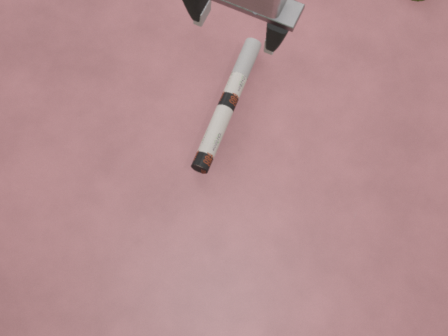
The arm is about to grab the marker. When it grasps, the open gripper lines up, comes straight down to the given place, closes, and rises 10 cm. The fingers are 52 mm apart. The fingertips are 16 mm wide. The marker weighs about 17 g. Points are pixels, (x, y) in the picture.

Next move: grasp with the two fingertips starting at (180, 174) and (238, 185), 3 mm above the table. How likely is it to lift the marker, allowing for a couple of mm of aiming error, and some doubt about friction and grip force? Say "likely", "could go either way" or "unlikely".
could go either way
